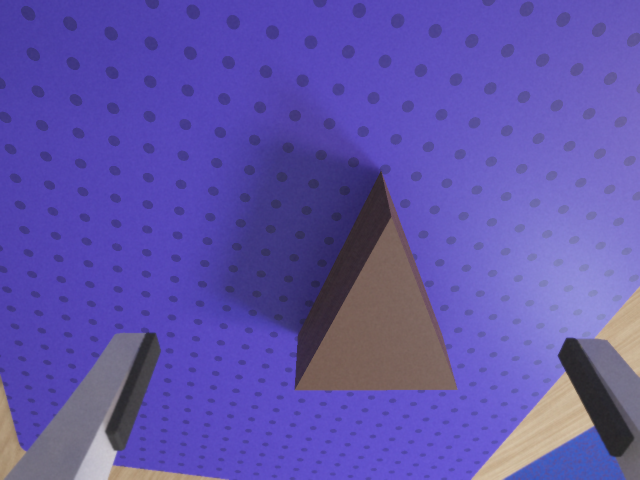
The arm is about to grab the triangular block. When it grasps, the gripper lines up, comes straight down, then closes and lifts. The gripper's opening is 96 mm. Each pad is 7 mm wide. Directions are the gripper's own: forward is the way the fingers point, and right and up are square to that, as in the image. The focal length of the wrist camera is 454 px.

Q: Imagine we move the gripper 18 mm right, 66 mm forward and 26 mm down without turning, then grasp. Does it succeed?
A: Yes

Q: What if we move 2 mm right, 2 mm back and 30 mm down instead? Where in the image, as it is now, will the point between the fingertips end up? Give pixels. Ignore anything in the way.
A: [361, 421]

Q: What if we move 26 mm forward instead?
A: [354, 272]
